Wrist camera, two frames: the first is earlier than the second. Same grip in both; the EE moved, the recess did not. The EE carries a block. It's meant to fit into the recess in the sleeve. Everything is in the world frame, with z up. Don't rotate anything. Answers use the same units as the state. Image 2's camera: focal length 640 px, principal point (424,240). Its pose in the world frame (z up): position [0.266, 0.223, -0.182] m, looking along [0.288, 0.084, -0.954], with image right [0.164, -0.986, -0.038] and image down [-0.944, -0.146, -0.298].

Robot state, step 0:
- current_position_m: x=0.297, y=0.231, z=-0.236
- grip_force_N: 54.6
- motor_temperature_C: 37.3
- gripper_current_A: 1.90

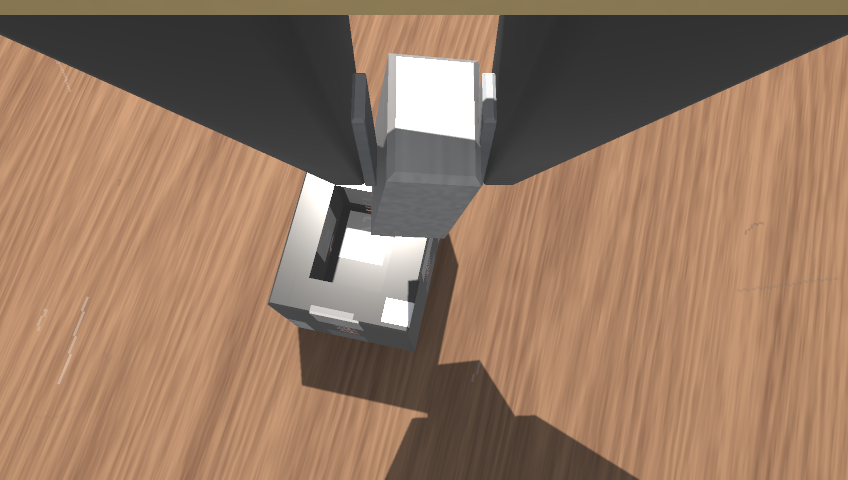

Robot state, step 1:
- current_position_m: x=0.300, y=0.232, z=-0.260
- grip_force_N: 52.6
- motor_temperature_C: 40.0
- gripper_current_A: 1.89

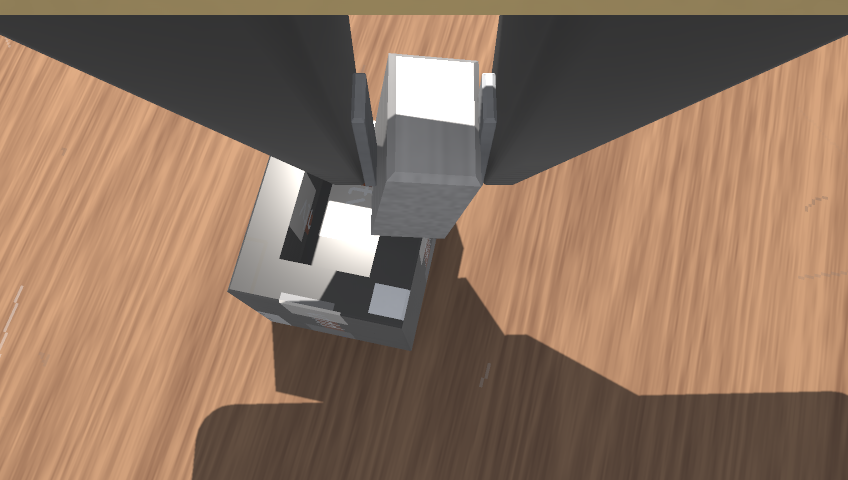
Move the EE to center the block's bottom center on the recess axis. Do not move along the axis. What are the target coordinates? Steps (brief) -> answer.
Now at x=0.300, y=0.232, z=-0.260
Move by x=-0.003, y=0.010, z=0.000
x: 0.300 - 0.003 = 0.297
y: 0.232 + 0.010 = 0.242
z: -0.260 + 0.000 = -0.260
Final answer: x=0.297, y=0.242, z=-0.260
